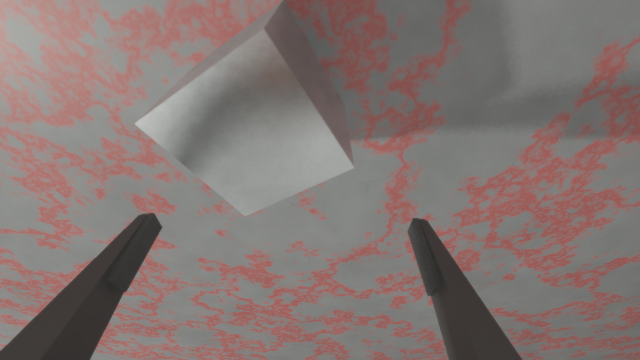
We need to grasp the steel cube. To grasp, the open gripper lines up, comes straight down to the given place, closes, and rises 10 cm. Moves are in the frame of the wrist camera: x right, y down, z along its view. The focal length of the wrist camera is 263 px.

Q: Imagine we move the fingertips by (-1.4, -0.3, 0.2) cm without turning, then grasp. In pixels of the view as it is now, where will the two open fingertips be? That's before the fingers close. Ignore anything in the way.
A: (126, 211) and (371, 216)

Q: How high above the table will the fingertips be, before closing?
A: 5.0 cm

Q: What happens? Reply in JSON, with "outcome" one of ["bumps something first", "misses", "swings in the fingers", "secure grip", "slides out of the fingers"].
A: {"outcome": "misses"}
